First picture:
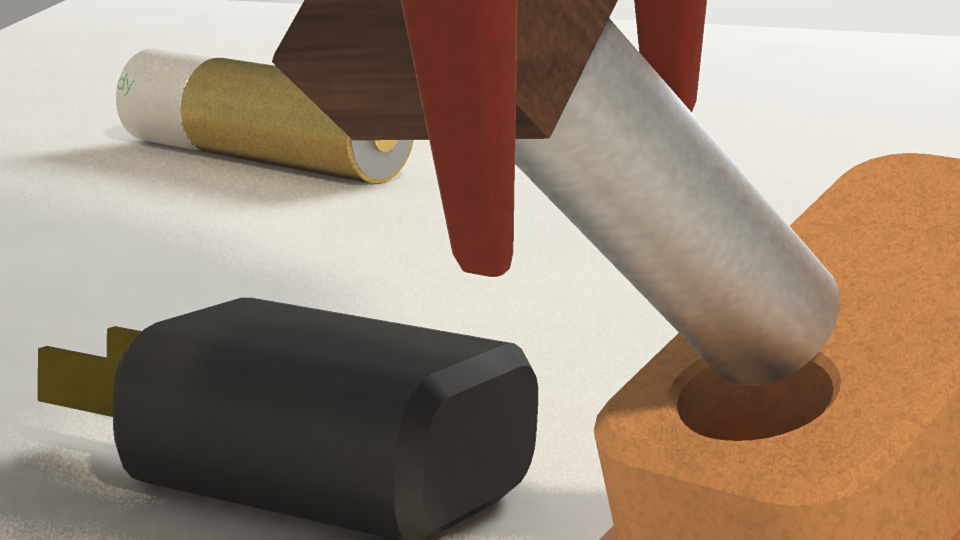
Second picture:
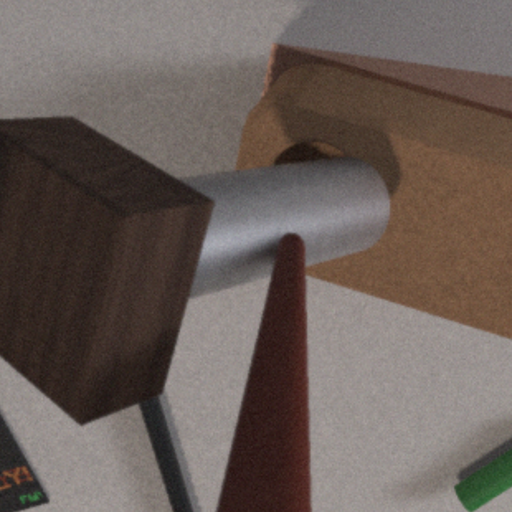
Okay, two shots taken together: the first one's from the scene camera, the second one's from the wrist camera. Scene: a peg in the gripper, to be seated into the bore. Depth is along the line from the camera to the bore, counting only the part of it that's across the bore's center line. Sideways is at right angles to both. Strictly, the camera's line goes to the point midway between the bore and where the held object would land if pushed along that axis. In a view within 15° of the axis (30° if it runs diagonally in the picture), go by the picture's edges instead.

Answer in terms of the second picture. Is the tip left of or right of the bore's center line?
Right

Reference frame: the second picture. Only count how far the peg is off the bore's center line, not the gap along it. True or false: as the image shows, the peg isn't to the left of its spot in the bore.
True

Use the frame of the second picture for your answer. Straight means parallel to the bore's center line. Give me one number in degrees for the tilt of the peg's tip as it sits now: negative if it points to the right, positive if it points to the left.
-28°

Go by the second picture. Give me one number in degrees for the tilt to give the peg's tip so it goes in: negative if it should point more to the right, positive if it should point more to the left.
+28°

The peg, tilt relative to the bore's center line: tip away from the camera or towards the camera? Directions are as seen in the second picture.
Away

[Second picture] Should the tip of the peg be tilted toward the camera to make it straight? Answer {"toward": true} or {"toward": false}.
{"toward": true}
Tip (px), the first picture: (773, 322)
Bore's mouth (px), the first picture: (753, 389)
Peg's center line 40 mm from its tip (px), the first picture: (547, 76)
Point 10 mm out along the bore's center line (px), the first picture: (738, 303)
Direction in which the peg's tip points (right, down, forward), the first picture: [0.58, 0.55, 0.60]
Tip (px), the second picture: (349, 204)
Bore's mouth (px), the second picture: (313, 187)
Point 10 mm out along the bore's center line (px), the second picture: (298, 216)
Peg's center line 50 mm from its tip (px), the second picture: (93, 256)
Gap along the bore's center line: 3.7 mm
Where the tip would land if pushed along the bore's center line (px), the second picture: (353, 194)
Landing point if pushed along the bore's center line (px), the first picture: (778, 353)

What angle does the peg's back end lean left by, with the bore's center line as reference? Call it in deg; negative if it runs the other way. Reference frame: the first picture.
+24

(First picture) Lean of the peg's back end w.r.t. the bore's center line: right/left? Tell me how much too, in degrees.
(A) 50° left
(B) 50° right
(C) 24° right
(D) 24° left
D
